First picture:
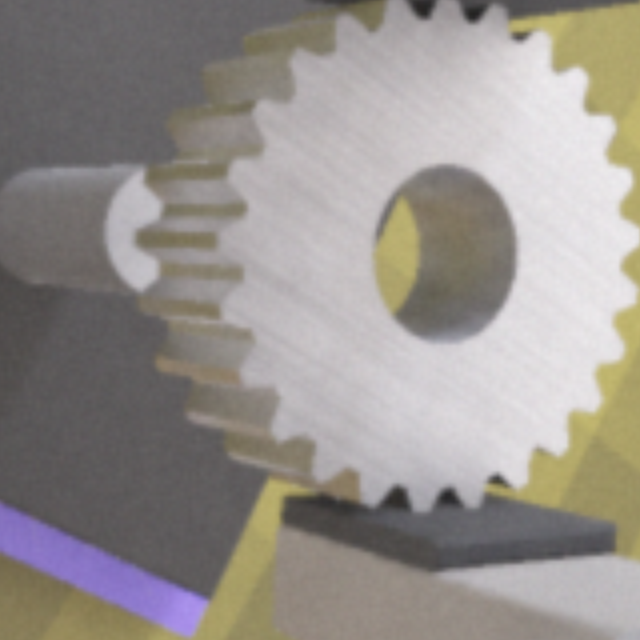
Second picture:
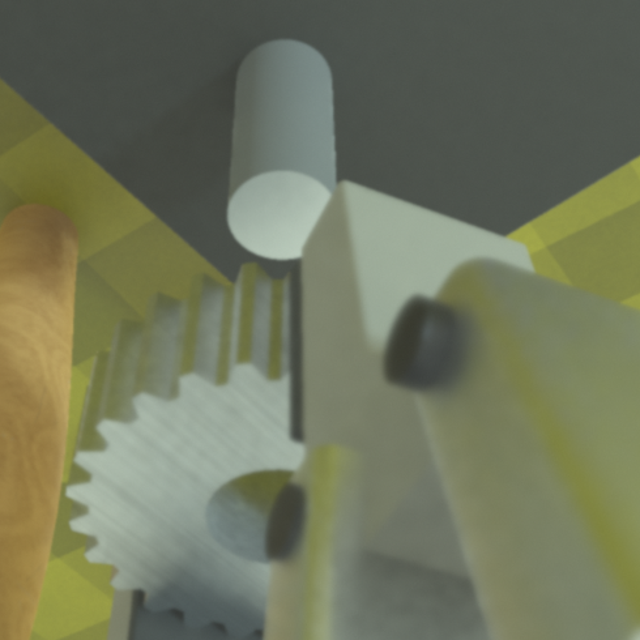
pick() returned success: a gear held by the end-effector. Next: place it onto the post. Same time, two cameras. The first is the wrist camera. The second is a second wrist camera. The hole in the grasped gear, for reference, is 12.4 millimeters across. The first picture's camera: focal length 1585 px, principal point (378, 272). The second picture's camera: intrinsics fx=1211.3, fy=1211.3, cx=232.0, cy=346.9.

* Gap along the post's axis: 28.8 mm
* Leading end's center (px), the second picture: (281, 416)
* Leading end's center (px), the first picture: (351, 251)
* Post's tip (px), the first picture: (166, 231)
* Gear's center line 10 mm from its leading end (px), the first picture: (429, 253)
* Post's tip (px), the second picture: (282, 216)
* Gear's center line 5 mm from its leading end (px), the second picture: (280, 456)
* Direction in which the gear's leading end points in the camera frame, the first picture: [-0.56, -0.03, 0.83]
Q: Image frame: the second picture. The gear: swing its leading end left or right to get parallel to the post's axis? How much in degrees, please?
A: Left, 1°
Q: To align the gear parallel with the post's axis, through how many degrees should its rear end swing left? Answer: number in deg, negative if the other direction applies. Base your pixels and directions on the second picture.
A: -1
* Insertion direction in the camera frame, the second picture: [0.04, -0.68, 0.73]
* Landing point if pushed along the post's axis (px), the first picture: (171, 241)
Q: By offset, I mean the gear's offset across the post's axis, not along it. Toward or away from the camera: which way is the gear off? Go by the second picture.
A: Away from the camera
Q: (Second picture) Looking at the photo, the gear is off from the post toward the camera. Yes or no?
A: No
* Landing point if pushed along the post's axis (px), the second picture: (283, 224)
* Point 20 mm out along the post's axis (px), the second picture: (280, 342)
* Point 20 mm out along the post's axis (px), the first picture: (283, 236)
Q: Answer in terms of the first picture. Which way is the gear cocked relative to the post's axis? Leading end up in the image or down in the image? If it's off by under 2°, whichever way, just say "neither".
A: neither
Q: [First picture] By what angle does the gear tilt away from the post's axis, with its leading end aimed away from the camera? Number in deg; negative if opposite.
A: 1
